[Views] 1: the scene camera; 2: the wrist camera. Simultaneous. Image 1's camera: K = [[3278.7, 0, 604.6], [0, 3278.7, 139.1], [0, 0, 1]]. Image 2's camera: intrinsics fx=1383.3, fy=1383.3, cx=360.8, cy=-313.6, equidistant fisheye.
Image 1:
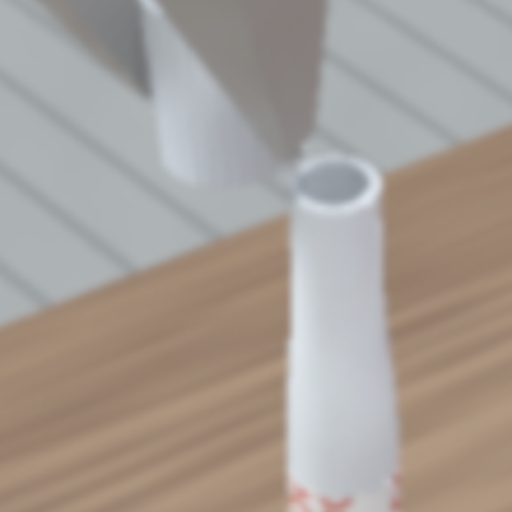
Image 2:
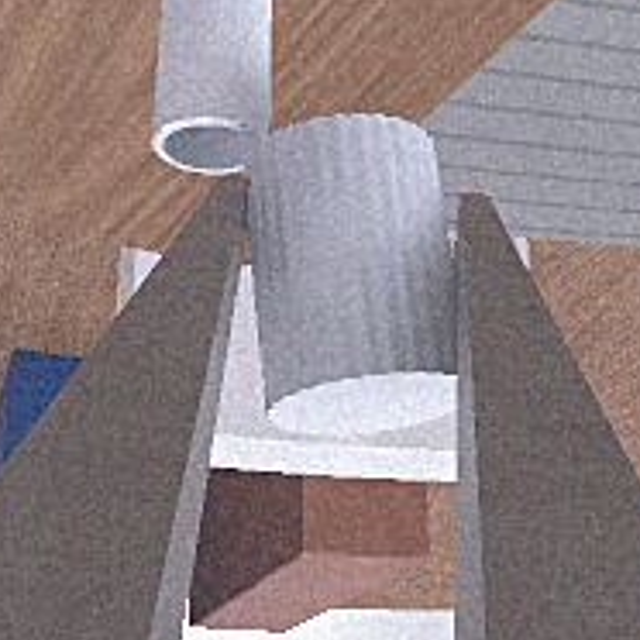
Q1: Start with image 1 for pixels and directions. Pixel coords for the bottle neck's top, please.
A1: (334, 183)

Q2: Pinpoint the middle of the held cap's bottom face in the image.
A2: (234, 147)

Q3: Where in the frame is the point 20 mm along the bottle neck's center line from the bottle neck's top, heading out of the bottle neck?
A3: (330, 55)

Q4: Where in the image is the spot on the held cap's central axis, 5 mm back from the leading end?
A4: (230, 114)

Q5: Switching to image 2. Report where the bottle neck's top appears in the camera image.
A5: (210, 148)

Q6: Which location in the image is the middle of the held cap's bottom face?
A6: (338, 159)

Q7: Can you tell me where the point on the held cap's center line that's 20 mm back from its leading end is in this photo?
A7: (365, 359)

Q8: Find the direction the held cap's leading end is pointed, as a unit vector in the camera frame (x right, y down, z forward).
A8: [-0.13, -0.68, 0.72]

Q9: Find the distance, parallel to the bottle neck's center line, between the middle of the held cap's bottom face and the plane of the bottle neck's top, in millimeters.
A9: 3.3 mm

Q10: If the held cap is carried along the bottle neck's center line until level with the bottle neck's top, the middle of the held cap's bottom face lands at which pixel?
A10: (337, 129)

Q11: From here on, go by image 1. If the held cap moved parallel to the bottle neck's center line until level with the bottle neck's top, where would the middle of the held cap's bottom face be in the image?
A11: (236, 168)

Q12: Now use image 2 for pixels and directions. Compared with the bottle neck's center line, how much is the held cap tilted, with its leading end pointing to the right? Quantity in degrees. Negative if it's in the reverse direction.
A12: -6

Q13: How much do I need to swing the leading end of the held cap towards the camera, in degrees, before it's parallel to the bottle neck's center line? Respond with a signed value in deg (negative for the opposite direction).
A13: -1

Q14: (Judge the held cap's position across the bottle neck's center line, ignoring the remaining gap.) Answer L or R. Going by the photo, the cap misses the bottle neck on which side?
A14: R

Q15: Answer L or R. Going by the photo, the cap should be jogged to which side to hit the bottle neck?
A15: L

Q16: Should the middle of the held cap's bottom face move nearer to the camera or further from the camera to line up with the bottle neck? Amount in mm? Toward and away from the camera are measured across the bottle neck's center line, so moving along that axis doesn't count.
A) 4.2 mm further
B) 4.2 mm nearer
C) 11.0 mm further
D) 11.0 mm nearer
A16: A

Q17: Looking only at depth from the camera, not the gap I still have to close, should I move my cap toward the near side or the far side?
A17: Toward the far side.
